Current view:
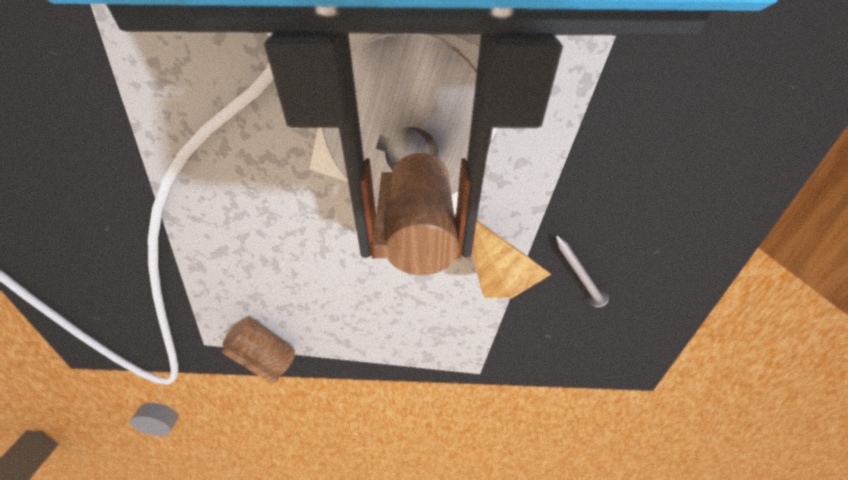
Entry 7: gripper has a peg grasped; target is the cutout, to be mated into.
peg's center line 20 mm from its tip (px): (421, 207)
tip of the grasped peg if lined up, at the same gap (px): (409, 171)

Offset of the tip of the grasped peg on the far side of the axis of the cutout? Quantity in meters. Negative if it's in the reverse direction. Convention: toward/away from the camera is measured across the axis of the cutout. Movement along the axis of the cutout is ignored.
0.0023
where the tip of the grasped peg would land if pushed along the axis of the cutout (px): (421, 159)

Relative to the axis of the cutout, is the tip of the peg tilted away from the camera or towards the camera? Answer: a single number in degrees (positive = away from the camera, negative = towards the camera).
-10

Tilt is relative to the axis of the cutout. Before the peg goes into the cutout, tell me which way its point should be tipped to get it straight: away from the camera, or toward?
Away
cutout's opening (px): (411, 154)
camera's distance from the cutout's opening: 16.9 cm
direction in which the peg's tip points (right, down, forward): [-0.02, -0.70, 0.71]

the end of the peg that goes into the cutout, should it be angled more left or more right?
right
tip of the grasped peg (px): (420, 177)

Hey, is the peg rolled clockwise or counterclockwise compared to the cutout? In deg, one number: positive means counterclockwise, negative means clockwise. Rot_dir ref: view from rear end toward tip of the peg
20
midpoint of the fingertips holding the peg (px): (416, 246)
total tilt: 10°
